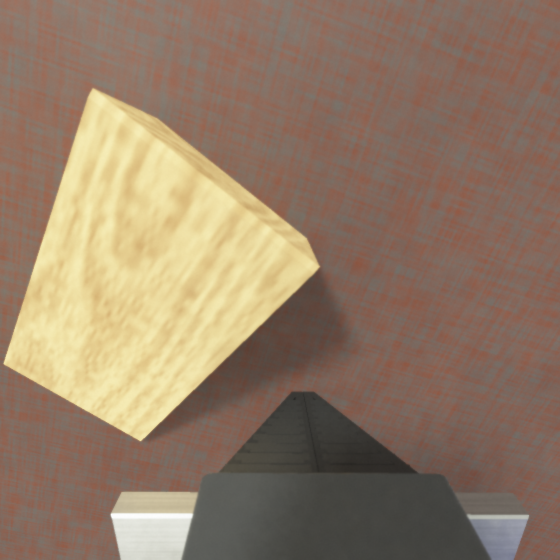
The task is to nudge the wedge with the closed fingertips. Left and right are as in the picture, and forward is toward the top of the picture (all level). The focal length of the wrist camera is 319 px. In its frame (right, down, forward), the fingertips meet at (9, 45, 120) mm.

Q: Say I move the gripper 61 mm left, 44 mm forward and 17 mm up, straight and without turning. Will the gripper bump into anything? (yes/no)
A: yes

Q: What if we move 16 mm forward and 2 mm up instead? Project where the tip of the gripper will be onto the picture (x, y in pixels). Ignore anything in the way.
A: (304, 365)
